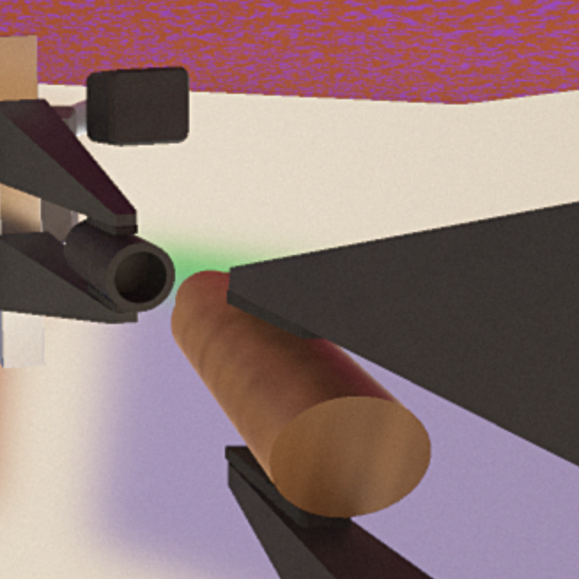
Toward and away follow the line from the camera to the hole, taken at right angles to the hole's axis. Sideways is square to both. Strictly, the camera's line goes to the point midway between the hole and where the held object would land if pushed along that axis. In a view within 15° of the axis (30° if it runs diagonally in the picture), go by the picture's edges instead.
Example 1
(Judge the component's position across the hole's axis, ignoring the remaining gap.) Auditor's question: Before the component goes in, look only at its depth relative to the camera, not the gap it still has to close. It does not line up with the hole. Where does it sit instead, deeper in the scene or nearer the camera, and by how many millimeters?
Nearer the camera, 7 mm
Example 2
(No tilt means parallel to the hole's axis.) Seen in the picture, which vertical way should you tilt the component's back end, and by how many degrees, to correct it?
Up, 12.3°
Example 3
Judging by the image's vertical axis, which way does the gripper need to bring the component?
Down
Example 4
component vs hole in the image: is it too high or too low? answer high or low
high
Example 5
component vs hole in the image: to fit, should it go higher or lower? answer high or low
low
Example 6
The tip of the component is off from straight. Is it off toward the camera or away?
away
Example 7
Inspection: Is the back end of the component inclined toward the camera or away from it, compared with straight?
The back end is inclined 3.5° toward the camera.
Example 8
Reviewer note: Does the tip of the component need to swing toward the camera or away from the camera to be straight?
The tip needs to swing 3.5° toward the camera.
